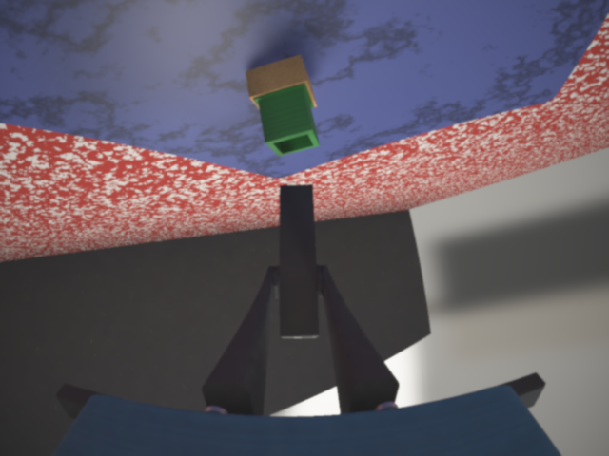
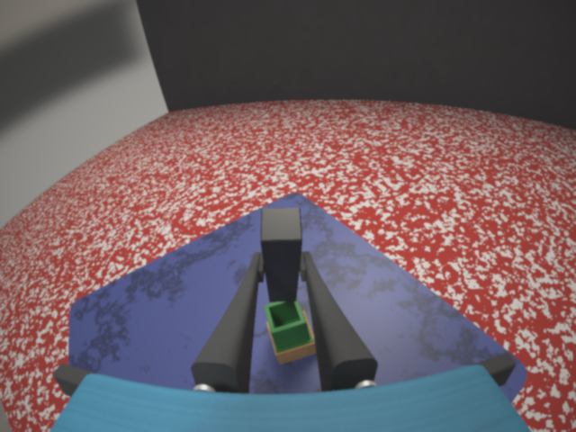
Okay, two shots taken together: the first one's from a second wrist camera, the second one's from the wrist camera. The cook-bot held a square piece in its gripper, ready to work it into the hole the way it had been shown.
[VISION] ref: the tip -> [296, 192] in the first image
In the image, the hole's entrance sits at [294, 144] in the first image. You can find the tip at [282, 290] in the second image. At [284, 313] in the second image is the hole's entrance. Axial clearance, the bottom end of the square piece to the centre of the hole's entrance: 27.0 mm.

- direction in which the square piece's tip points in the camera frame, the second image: [0.00, 0.60, 0.80]
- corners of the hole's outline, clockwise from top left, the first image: [272, 143], [307, 134], [313, 145], [282, 154]
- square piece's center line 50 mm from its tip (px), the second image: [281, 252]
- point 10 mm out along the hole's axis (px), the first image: [297, 161]

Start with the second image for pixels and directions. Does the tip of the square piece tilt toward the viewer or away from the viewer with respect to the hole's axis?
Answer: away

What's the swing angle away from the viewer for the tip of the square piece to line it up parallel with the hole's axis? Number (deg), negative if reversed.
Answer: -18

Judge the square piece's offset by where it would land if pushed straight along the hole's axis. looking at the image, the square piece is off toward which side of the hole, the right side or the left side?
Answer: the right side

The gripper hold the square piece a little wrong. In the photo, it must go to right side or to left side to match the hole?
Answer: Left side
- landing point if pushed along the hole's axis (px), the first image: [287, 146]
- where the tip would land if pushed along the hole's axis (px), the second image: [289, 312]
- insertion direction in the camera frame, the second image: [0.17, 0.79, 0.59]

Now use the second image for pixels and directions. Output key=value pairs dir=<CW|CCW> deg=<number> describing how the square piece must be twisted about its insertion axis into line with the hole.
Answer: dir=CCW deg=14

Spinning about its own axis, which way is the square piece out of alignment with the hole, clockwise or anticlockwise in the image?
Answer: It's out clockwise.
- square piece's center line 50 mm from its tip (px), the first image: [298, 284]

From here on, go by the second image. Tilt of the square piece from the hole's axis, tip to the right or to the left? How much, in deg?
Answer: left, 5°
